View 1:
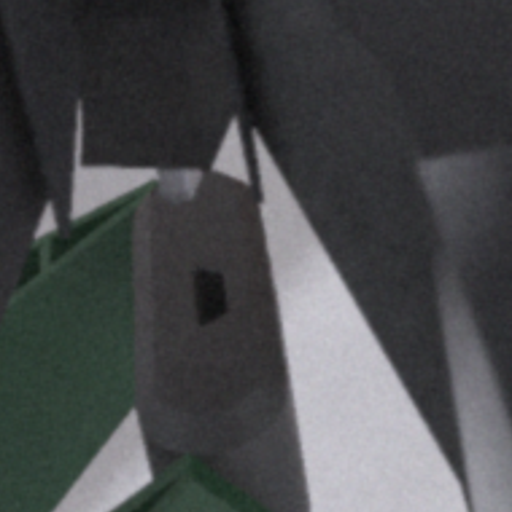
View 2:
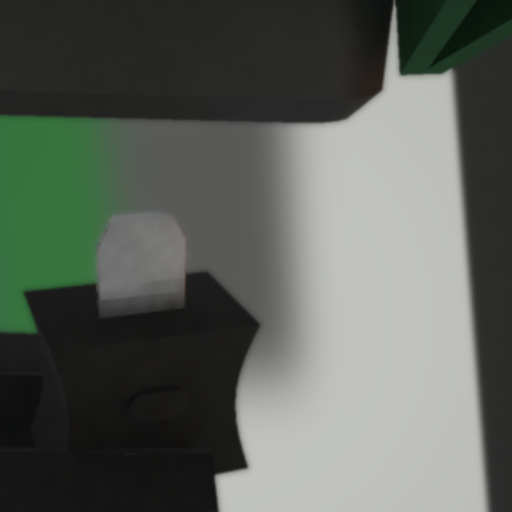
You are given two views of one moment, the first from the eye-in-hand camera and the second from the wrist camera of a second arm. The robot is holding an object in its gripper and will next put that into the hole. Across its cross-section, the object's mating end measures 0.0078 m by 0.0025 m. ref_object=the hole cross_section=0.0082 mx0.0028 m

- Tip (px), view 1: [187, 186]
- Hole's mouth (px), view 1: [210, 293]

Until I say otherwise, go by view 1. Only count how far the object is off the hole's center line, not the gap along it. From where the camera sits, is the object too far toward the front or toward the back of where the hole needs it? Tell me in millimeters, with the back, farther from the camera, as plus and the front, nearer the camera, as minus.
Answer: +4.3 mm
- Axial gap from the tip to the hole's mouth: 9.0 mm

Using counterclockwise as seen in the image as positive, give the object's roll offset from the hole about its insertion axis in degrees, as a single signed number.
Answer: -18

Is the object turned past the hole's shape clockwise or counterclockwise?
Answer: clockwise
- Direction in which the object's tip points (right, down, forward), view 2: [0.04, -0.90, -0.44]
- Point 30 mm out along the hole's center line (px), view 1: [151, 10]
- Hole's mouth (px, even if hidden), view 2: [84, 102]
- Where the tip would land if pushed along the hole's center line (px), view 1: [204, 264]
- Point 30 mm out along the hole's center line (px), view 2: [92, 429]
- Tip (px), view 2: [139, 216]

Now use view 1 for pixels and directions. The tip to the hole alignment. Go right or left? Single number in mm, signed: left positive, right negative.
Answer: -0.1
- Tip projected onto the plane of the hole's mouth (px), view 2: [139, 105]
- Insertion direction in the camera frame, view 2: [0.04, -0.90, -0.43]
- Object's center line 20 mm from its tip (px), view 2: [137, 422]

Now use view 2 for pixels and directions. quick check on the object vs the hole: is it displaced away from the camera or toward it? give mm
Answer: toward the camera, 0.6 mm
